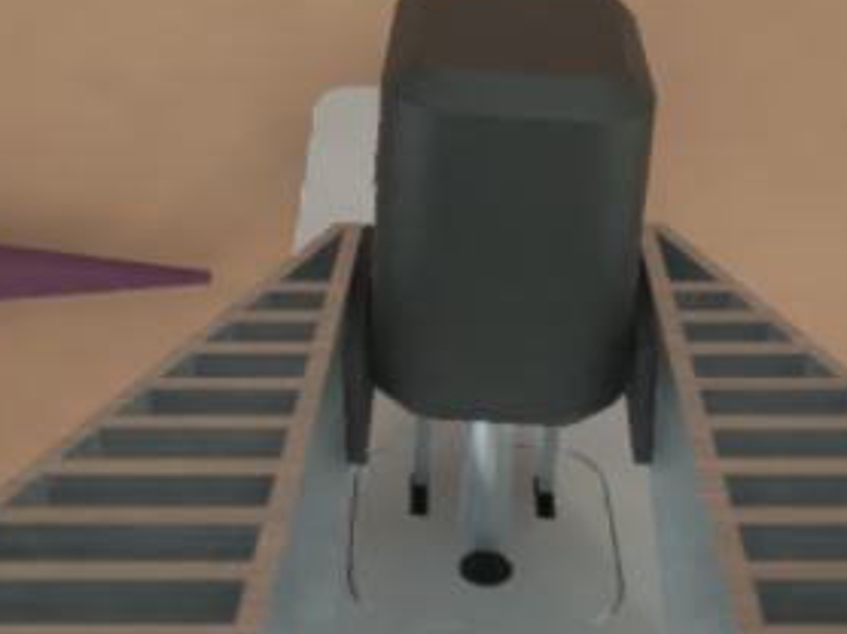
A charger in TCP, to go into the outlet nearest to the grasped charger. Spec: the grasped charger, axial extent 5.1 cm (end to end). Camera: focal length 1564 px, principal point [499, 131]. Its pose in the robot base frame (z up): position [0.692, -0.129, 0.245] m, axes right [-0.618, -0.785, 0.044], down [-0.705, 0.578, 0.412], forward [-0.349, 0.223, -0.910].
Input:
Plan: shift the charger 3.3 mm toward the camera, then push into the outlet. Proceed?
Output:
No. Tilt the charger's tail end 2° toward the camera, pivoting on its tip. Turn it 3° counterclockwise, as seen from its tail end. Then make that move, and guide it straight in.

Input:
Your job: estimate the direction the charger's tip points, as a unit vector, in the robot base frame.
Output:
[-0.74, 0.67, 0.04]

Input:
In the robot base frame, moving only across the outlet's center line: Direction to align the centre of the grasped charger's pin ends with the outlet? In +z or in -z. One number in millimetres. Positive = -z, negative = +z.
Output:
-3.3

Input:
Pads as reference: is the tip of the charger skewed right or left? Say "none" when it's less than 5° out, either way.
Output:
none

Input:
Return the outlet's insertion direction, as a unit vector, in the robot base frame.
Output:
[-0.74, 0.67, 0.00]
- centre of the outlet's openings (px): [483, 528]
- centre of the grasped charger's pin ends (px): [482, 503]
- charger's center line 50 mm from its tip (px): [518, 28]
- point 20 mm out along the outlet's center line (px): [496, 355]
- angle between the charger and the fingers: 92°
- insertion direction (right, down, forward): [-0.06, 0.91, 0.41]
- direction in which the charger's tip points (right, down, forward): [-0.07, 0.93, 0.37]
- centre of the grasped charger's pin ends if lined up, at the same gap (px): [484, 524]
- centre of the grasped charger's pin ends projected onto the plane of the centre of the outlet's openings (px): [482, 507]
